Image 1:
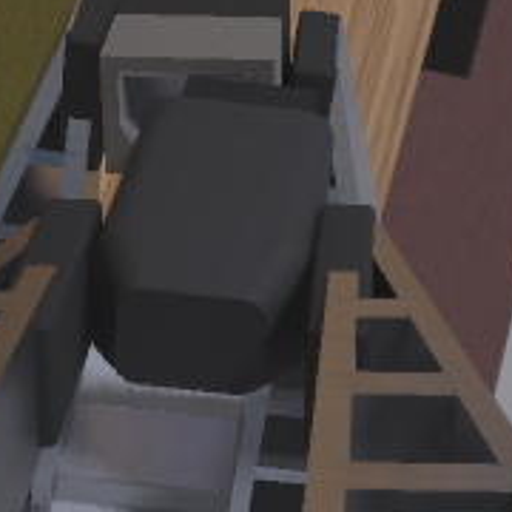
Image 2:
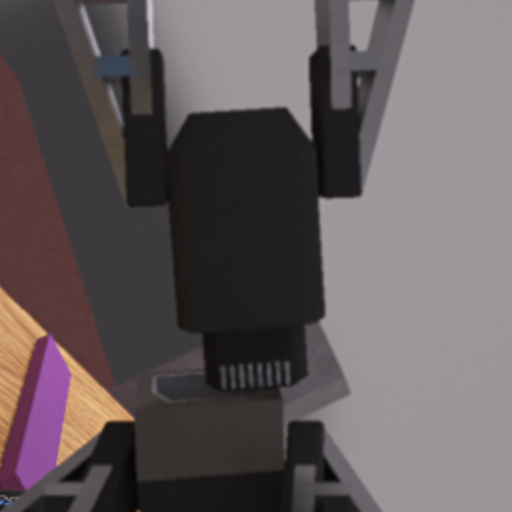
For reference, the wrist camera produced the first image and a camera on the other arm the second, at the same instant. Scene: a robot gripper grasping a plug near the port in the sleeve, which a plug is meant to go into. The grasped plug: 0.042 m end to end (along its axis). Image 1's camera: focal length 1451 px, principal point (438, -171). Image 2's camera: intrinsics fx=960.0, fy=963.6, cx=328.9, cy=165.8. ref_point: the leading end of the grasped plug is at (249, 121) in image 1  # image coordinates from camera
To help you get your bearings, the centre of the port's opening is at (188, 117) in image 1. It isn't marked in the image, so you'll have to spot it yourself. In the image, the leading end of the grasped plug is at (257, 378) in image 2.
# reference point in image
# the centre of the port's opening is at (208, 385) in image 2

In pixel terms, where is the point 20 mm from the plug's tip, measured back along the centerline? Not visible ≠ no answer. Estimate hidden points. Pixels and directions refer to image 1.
(224, 213)
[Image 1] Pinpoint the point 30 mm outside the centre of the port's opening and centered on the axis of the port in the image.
(148, 270)
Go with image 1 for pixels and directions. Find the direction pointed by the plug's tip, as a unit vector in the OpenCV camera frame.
[0.02, -0.33, 0.94]
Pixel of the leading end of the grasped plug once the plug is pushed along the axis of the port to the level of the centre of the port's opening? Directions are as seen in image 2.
(257, 382)
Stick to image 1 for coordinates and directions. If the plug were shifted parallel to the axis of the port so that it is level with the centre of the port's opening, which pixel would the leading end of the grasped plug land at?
(249, 119)
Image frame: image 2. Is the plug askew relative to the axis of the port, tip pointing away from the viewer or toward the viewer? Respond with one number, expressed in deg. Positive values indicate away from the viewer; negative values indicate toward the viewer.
-2
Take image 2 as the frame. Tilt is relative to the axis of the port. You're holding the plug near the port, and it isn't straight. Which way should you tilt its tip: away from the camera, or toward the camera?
away
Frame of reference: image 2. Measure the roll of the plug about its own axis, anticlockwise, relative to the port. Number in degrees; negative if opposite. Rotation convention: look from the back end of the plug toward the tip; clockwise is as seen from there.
-5
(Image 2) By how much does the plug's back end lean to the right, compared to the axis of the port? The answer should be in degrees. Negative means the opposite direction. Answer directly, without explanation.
-2
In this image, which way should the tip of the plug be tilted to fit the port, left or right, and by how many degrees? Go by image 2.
Left, 2 degrees
